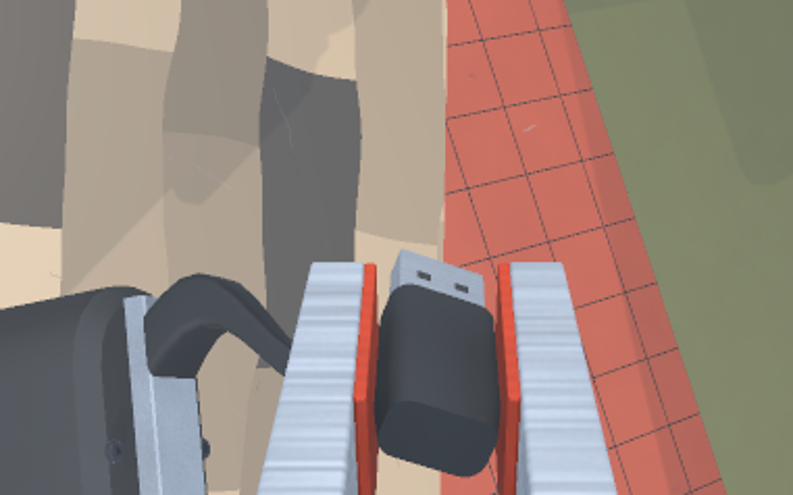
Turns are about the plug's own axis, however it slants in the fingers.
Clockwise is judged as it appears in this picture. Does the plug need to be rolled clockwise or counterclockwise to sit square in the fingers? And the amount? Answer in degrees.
Counterclockwise, 21°
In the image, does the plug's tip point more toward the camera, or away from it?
Away
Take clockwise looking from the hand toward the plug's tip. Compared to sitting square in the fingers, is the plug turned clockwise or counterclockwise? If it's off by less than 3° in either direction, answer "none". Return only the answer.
Clockwise
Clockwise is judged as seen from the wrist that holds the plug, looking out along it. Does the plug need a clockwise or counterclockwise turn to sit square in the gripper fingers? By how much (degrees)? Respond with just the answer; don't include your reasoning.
Counterclockwise, 21°
